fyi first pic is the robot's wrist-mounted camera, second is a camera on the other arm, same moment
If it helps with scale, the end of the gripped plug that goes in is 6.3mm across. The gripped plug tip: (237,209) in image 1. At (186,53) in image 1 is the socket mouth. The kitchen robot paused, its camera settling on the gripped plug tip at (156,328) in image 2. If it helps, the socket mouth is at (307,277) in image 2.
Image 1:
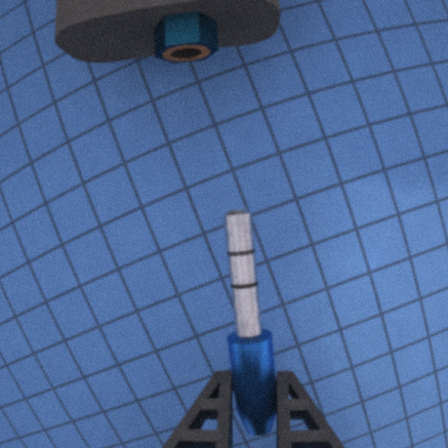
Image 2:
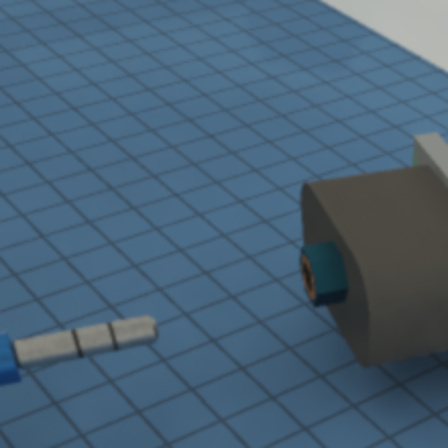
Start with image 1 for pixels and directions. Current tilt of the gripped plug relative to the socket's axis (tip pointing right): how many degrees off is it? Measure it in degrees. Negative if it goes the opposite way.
-1
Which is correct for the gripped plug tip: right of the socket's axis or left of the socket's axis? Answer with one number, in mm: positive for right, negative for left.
9.0
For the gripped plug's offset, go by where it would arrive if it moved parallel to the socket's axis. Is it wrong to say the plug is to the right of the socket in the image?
No
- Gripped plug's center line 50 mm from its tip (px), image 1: (257,407)
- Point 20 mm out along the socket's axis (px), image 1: (191,135)
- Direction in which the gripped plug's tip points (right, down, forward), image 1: [-0.09, -0.95, -0.28]
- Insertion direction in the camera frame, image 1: [-0.07, -0.96, -0.28]
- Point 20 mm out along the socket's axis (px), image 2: (225,292)
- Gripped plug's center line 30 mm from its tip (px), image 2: (14,356)
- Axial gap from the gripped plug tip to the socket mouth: 38.0 mm
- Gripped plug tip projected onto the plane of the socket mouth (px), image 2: (319,296)
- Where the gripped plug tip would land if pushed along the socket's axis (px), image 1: (225,49)
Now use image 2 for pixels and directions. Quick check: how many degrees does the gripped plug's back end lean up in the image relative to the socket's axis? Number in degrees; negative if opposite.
-1
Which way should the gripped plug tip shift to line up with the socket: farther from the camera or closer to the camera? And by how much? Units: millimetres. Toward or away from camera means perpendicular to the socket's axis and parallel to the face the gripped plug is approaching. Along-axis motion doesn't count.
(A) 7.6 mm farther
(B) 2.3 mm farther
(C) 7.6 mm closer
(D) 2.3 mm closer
A
